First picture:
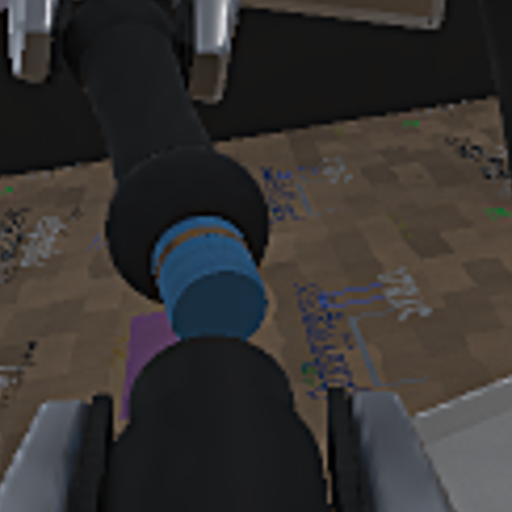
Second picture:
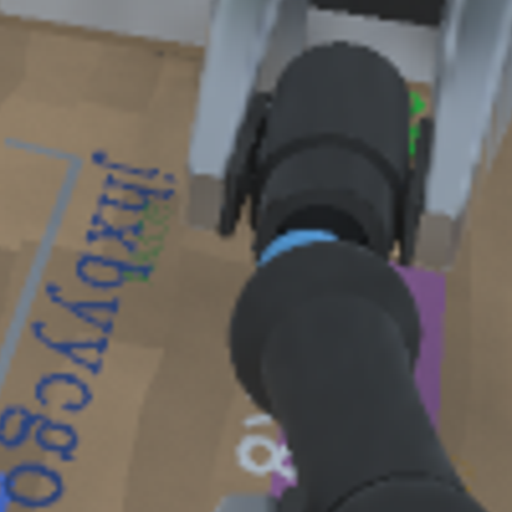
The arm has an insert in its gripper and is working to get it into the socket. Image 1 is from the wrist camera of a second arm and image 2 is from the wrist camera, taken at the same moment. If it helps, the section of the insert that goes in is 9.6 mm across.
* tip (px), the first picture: (219, 311)
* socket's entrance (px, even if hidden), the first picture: (211, 406)
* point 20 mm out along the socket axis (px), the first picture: (204, 297)
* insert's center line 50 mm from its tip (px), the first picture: (134, 84)
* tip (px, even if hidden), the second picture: (304, 275)
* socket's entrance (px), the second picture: (321, 249)
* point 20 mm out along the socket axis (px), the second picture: (308, 338)
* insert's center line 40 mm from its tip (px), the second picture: (366, 458)
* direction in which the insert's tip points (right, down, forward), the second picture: [-0.17, -0.21, 0.96]
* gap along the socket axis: 12 mm
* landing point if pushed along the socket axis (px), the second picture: (312, 224)
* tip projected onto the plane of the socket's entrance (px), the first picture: (225, 379)
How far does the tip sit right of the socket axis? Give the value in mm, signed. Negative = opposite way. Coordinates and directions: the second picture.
-1
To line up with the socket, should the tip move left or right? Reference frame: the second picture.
right
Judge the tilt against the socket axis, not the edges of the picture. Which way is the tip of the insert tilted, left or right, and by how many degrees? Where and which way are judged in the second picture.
Left, 9.9 degrees
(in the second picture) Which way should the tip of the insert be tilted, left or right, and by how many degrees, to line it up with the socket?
Right, 9.9 degrees
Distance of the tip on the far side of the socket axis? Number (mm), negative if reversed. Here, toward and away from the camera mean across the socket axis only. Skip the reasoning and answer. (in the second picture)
-3
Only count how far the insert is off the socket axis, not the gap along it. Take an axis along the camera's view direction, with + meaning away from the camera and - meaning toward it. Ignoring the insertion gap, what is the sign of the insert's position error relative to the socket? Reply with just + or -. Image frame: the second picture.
-
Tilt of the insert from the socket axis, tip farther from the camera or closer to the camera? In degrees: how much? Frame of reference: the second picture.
farther, 6.4 deg
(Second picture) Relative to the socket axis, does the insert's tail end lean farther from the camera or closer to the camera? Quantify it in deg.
closer, 6.4 deg
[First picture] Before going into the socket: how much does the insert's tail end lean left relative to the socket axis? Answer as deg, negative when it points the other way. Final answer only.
9.7
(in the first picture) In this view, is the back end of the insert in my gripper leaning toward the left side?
Yes
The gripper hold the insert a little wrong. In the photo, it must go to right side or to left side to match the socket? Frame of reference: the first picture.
Left side
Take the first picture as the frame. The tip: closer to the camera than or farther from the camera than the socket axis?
closer
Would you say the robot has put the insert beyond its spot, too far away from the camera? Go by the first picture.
No
